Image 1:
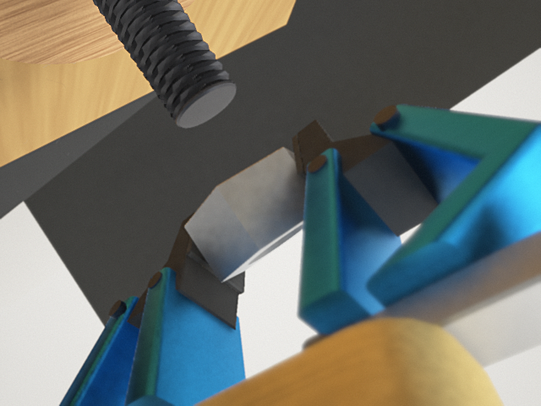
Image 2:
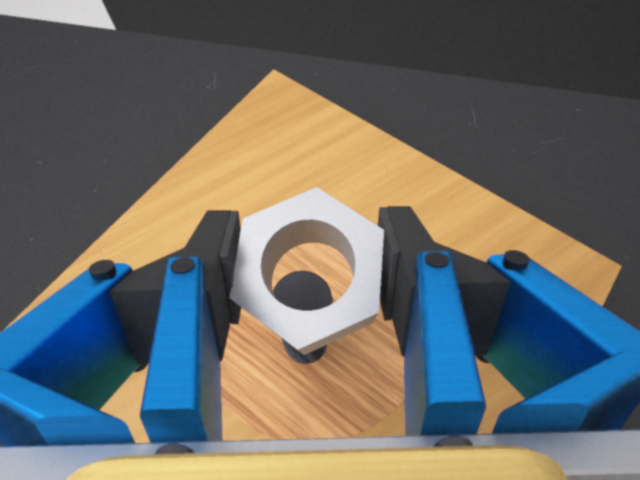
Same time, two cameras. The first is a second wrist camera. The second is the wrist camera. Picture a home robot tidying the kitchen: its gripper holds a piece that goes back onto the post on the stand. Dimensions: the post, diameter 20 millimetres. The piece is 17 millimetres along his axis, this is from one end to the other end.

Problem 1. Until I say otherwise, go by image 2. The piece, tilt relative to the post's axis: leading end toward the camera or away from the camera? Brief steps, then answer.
If it were straight, the piece would be seen about 19° from end-on
It's seen about 14° from end-on
Its rear end leans 19 - 14 = 5° toward the camera, so its leading end points away from the camera
So: Away

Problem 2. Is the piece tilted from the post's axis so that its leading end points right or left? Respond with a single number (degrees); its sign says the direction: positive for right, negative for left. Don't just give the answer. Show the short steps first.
Leading end at x=312, y=281
10 mm back along its center line: x=309, y=271
If it were straight, that would be at x=312, y=267
The difference has a component of 2.6 px left
At about 4.25 px/mm, that's 2.6 / 4.25 = 0.6 mm
Its rear end leans asin(0.6 / 10) = 3° that way, so its leading end points right
So: 3

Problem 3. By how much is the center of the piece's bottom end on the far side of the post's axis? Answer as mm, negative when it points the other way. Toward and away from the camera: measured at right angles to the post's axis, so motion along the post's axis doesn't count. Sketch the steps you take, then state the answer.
Image 2: leading end at x=312, y=281, post at x=301, y=298
Image 1: leading end at x=244, y=189, post at x=208, y=107
Let g be the gap along the axis, d the offset away from image 2's camera, and s the offset to the right in image 2
s ≈ 3.3 mm
In image 2 it looks 4.1 mm out along the axis: 0.29 g + 0.95 d - 0.04 s = 4.1
In image 1 it looks 22.3 mm out along the axis: 0.94 g + 0.3 d + 0.13 s = 22.3
Solving: g = 24.2 mm, d = -2.9 mm
So: -2.9

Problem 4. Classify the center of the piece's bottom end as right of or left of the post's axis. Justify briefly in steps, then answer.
Leading end at x=312, y=281, post at x=301, y=298
Gap along the axis ≈ 24.1 mm
Pushed straight on, it lands at x=312, y=307
Its miss has a component of 10.6 px right
Scale that way ≈ 3.23 px/mm
Offset = 10.6 / 3.23 = 3.3 mm
So: Right
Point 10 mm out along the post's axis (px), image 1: x=228, y=137
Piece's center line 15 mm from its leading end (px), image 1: x=277, y=235
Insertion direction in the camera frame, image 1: [-0.56, -0.83, 0.05]
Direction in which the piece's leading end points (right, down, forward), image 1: [-0.57, -0.80, 0.16]
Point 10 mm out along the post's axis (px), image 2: x=300, y=288
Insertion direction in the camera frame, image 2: [0.00, 0.40, 0.92]
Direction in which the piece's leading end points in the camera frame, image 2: [0.06, 0.30, 0.95]
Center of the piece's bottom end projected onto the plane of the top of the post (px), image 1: x=194, y=114
